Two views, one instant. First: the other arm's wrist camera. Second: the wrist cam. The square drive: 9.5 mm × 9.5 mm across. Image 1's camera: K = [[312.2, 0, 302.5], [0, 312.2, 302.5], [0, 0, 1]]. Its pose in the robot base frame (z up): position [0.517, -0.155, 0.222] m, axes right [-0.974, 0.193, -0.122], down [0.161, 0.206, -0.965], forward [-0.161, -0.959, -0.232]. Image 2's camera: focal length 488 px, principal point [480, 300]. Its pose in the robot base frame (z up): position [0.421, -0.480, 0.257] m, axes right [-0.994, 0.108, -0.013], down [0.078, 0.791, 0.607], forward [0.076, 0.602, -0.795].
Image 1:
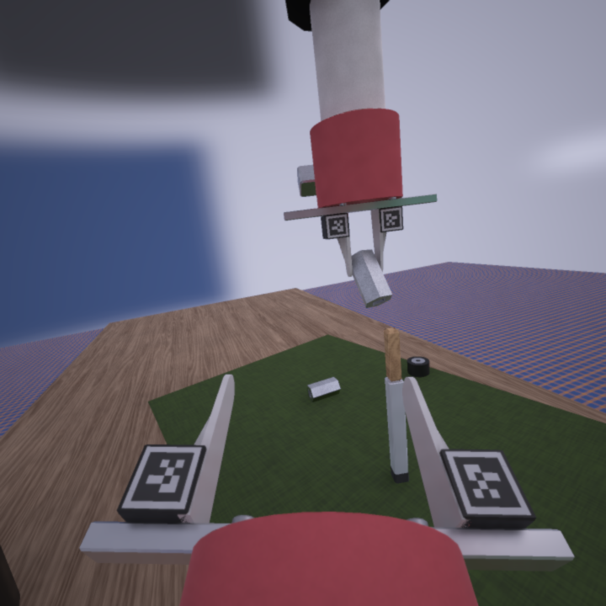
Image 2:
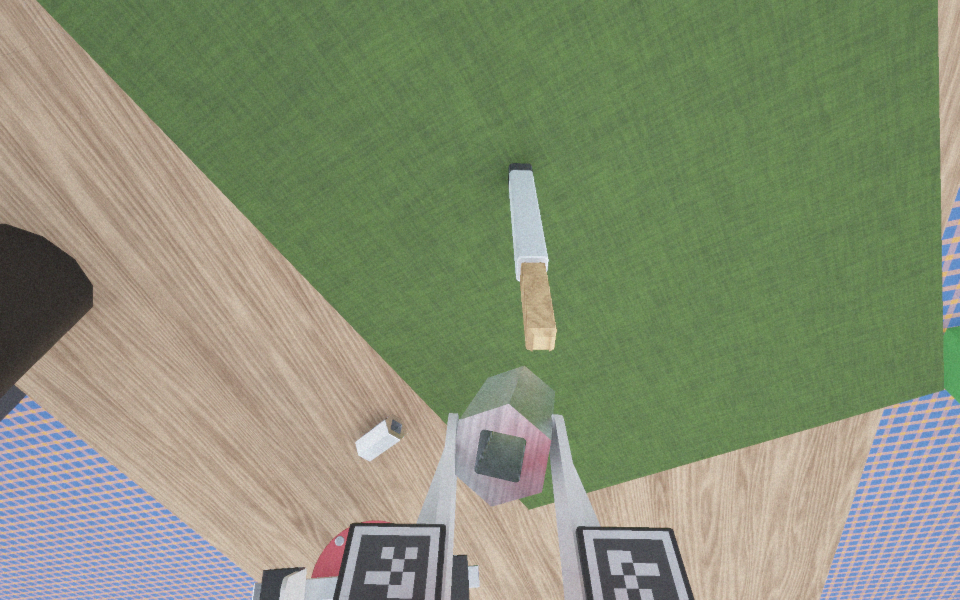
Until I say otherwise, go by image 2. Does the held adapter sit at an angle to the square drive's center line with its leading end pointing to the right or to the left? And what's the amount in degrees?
right, 5 deg
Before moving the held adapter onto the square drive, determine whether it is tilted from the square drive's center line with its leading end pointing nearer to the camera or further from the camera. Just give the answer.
further
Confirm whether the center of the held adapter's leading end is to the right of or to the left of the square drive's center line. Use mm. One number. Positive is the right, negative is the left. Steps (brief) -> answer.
Leading end at [517, 403], square drive at [541, 343]
Gap along the axis ≈ 23.8 mm
Pushed straight on, it lands at [514, 347]
Its miss has a component of 27.4 px to the left
Scale that way ≈ 3.05 px/mm
Offset = 27.4 / 3.05 = 9.0 mm
So: -9.0
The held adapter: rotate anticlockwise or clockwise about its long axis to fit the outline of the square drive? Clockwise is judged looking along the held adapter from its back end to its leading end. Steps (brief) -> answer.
Across its leading end, its midline runs from [484, 396] to [551, 410]
Matched to the square drive, that would run from [484, 399] to [552, 407]
So it's rolled about 6° clockwise
So: anticlockwise
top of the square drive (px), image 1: [391, 329]
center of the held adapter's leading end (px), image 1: [379, 301]
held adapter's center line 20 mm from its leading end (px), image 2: [510, 425]
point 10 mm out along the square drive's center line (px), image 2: [544, 364]
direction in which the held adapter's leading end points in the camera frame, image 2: [0.17, -0.07, 0.98]
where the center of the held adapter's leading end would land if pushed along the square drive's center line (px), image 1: [381, 331]
